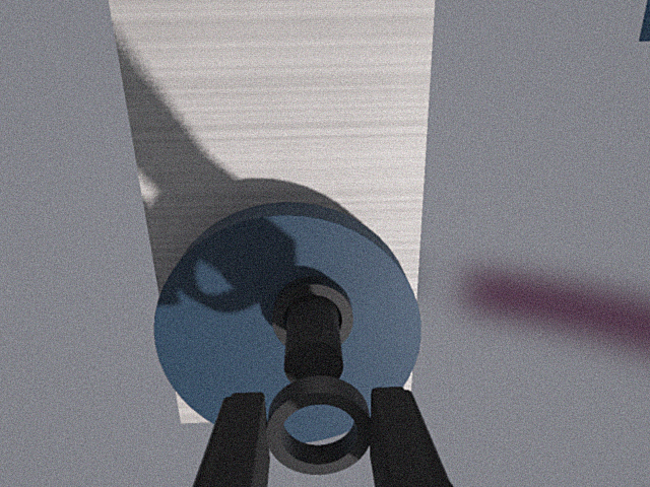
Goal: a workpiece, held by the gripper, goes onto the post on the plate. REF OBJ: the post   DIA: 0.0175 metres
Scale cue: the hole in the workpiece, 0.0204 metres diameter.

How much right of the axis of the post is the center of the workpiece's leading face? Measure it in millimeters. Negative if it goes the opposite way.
+1.1

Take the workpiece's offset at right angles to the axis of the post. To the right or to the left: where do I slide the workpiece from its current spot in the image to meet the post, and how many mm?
To the left, 1.1 mm

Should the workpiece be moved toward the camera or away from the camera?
toward the camera
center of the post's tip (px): (313, 366)
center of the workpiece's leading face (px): (318, 416)
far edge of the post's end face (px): (314, 391)
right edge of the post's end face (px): (343, 365)
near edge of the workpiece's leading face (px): (317, 375)
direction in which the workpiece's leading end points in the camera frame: [-0.03, -0.36, 0.93]
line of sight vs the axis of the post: 36°
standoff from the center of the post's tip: 10.3 mm
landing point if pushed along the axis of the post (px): (318, 392)
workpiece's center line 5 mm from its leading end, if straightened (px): (319, 429)
